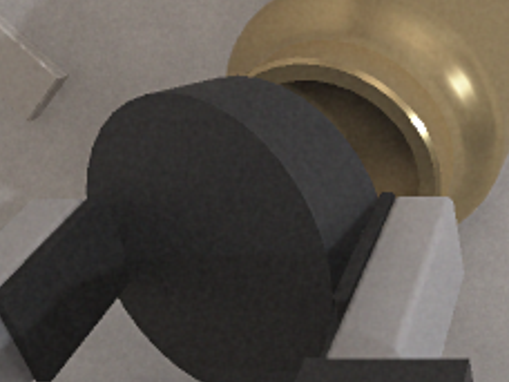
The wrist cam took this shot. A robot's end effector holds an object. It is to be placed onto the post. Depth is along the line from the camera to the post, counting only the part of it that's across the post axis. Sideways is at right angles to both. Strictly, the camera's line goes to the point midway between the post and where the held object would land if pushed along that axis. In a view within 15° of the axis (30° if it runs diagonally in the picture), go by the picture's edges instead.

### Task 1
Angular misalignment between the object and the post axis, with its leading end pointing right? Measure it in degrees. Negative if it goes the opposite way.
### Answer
20
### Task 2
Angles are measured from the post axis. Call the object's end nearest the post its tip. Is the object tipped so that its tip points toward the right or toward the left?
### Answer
Its tip points toward the right.
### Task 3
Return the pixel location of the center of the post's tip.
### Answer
(325, 170)
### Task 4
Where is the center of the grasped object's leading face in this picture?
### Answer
(269, 222)
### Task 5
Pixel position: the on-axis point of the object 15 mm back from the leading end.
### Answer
(203, 252)
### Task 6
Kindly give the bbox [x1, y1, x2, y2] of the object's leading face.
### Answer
[159, 75, 391, 356]
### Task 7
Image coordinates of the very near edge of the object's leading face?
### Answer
(340, 130)
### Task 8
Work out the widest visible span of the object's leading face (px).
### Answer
301 px
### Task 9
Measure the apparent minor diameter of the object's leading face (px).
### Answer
204 px
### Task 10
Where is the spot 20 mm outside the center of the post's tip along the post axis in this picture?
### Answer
(284, 218)
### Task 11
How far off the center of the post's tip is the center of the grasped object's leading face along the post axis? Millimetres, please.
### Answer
24 mm
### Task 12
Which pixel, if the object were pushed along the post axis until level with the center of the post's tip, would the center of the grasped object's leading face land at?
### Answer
(318, 164)
